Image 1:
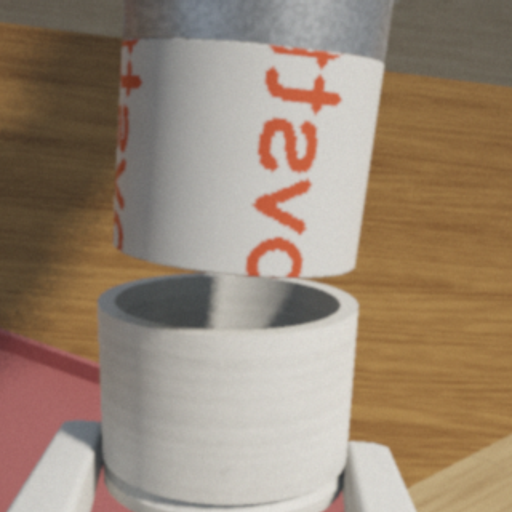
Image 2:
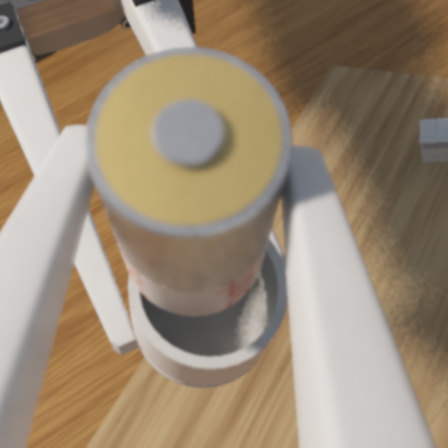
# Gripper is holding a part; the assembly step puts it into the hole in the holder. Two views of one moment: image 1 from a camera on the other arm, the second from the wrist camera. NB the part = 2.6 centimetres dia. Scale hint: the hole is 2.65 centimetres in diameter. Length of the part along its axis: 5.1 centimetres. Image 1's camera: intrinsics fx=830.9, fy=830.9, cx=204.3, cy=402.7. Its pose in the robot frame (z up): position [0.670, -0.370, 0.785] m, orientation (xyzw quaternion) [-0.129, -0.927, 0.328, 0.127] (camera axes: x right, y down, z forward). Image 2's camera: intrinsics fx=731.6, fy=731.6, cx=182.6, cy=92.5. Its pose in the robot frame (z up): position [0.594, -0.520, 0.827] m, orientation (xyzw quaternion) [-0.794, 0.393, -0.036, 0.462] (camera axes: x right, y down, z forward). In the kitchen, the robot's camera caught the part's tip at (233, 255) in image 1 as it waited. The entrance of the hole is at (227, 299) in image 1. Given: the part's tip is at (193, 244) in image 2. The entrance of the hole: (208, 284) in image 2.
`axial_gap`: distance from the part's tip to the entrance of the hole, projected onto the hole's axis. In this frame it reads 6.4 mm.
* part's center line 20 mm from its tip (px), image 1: (252, 55)
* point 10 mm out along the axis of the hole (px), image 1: (229, 213)
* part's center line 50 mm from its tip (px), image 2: (188, 134)
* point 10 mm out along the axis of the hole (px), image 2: (211, 268)
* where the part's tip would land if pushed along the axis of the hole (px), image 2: (192, 255)
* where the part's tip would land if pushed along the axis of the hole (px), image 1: (231, 313)
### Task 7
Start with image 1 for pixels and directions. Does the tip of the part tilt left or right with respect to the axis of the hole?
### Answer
left
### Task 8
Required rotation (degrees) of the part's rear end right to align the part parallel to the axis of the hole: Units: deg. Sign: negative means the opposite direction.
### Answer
-4
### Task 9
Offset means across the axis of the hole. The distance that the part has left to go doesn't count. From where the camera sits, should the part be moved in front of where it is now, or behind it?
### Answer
behind
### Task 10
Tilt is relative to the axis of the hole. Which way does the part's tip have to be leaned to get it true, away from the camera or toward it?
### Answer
Away
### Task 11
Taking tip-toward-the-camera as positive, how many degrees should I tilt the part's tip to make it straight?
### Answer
-2 degrees
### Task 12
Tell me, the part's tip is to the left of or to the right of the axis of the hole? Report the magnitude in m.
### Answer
right, 0.0006 m
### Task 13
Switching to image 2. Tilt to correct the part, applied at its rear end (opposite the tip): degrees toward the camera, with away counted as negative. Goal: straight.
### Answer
-4°
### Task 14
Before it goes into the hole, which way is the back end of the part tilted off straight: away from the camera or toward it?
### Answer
The back end is tilted 4° toward the camera.
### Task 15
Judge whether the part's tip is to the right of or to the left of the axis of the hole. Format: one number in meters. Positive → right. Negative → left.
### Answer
-0.0039
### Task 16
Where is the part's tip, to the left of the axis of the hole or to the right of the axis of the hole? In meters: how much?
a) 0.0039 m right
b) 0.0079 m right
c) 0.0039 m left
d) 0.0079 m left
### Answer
c
